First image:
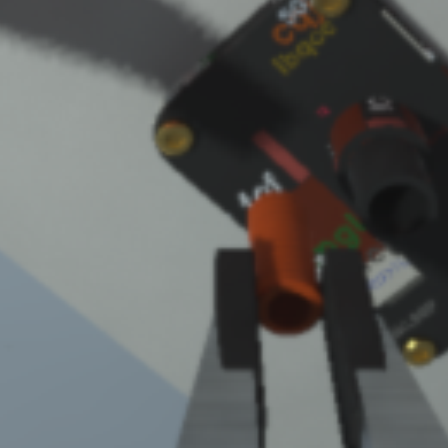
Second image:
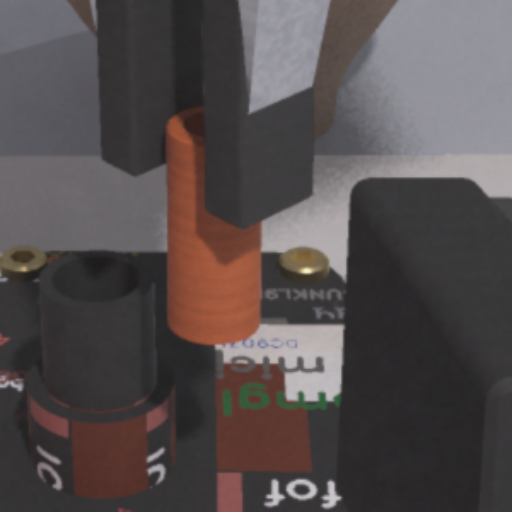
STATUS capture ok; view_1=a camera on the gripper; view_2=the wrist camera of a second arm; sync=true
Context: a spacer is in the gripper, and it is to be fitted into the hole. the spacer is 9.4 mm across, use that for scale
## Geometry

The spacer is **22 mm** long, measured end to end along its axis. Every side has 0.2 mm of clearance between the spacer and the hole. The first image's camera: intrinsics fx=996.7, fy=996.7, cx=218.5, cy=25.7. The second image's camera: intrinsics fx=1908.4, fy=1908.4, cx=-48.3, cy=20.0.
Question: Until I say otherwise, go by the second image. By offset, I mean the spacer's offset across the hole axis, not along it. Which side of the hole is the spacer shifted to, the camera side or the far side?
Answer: The camera side, 15.4 mm.
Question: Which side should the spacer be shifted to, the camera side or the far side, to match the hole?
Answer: The far side, 15.4 mm.
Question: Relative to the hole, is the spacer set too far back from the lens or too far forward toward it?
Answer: Too far forward toward the lens, 15.4 mm.
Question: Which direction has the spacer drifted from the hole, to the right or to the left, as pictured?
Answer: It has drifted to the right.
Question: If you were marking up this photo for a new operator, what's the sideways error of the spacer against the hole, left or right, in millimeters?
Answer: Right, 12.3 mm
